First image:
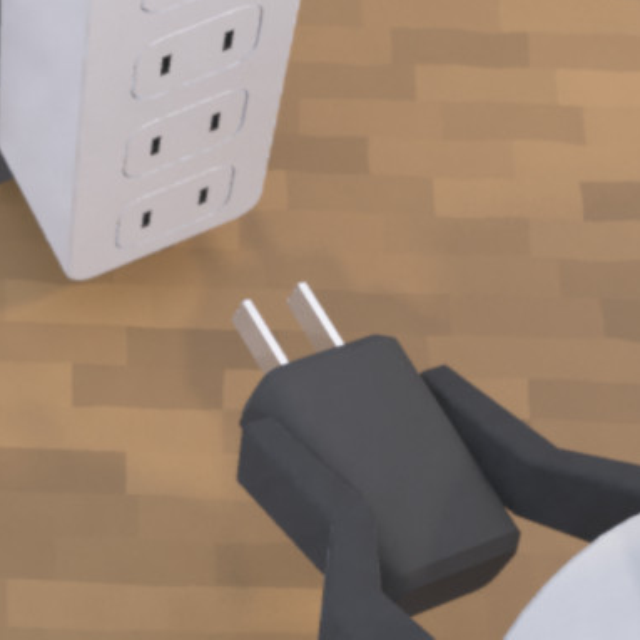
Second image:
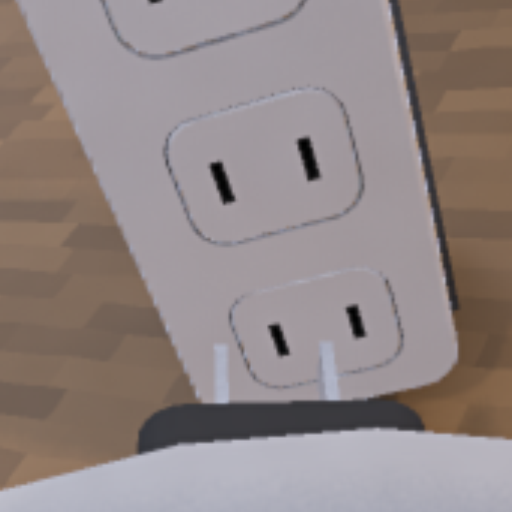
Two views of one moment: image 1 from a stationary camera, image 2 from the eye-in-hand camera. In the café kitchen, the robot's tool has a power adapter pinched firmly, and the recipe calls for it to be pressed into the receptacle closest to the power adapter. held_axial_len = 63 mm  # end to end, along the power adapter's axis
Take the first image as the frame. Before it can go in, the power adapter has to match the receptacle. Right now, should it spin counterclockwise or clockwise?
counterclockwise
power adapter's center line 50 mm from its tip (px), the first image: [409, 528]
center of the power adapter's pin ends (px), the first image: [267, 299]
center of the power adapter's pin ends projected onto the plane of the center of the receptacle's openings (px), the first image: [180, 147]
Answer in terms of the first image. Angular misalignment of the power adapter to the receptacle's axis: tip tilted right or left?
left
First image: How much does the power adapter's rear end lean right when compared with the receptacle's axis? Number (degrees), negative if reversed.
2
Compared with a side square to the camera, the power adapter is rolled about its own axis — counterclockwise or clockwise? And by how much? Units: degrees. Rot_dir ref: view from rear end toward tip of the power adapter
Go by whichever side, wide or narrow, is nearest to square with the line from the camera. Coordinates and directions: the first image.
clockwise, 35 deg
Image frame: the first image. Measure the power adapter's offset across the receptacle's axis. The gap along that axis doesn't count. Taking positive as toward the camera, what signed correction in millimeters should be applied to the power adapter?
+4.3 mm
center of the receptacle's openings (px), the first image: [185, 133]
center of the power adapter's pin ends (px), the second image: [272, 361]
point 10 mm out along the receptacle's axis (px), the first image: [209, 176]
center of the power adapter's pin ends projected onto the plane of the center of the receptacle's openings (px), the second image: [269, 200]
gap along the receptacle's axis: 35.5 mm
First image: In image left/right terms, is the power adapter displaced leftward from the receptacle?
Yes
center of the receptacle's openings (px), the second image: [265, 171]
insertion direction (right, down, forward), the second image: [0.00, -0.76, 0.65]
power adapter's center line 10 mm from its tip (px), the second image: [276, 416]
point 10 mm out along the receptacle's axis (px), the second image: [265, 211]
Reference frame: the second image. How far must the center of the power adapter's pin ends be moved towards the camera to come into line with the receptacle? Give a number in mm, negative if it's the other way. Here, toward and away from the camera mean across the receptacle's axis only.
4.7
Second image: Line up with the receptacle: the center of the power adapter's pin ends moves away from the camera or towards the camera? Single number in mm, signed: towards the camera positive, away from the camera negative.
4.7
